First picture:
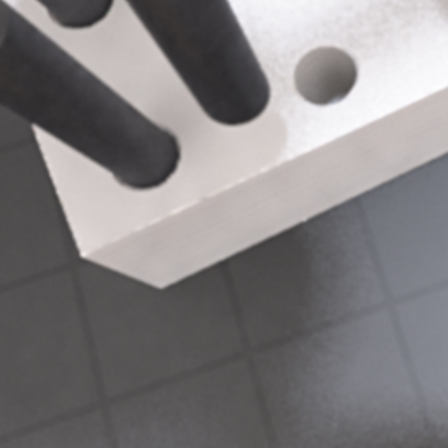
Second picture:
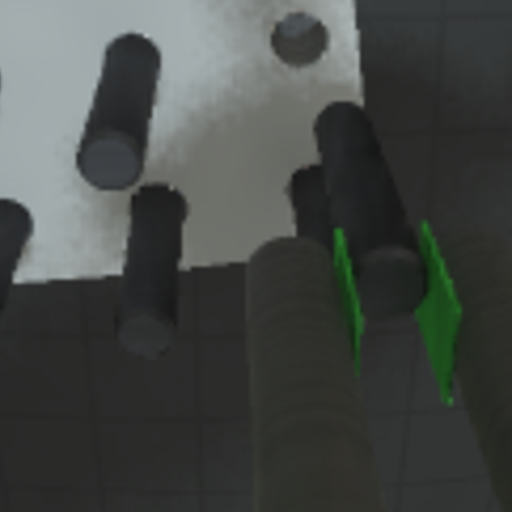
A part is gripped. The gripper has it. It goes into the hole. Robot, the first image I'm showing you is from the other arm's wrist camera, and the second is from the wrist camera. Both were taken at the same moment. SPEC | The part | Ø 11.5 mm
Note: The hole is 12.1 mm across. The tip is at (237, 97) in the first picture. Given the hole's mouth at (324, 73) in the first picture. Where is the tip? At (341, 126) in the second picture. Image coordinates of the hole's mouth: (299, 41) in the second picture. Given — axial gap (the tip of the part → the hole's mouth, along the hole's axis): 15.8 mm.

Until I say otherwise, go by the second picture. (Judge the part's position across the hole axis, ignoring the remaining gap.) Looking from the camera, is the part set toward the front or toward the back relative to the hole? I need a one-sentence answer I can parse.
It is set toward the back.
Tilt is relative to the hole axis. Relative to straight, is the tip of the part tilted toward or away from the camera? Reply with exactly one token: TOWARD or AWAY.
AWAY
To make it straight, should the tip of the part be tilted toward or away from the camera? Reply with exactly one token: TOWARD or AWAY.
TOWARD
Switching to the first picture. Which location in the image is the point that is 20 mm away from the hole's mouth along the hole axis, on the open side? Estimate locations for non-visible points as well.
(292, 20)
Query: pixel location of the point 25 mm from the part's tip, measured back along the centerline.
(186, 12)
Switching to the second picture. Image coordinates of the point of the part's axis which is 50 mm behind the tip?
(371, 226)
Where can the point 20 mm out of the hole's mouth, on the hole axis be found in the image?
(307, 74)
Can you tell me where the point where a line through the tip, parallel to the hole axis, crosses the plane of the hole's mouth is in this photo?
(333, 97)
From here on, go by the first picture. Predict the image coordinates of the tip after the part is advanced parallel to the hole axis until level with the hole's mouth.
(268, 132)
